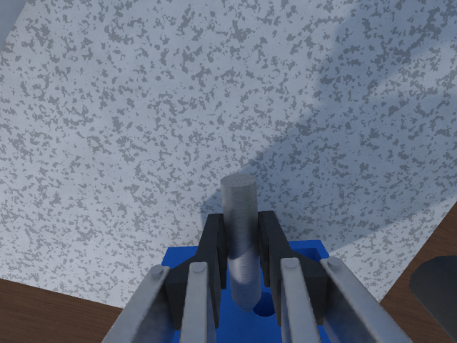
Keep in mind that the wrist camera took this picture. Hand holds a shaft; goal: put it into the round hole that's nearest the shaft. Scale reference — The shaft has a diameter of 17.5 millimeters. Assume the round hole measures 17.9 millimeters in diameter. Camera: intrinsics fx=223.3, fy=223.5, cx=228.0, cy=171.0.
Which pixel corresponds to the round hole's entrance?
(263, 301)
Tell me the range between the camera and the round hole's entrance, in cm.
16.6 cm
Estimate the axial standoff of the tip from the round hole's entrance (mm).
5.7 mm
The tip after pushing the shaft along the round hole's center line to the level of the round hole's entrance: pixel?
(247, 313)
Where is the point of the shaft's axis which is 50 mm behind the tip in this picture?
(242, 235)
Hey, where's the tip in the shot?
(247, 306)
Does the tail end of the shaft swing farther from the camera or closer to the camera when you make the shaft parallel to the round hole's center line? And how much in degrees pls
Closer, 1 deg
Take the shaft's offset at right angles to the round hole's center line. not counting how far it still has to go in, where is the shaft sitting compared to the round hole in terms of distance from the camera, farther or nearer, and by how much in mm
nearer, 8.2 mm
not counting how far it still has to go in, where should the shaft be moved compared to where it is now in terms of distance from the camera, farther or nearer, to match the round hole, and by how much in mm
farther, 8.2 mm
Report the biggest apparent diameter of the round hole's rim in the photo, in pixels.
29 px
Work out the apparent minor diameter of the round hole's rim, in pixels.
24 px
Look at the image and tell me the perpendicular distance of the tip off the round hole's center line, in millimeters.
13.2 mm
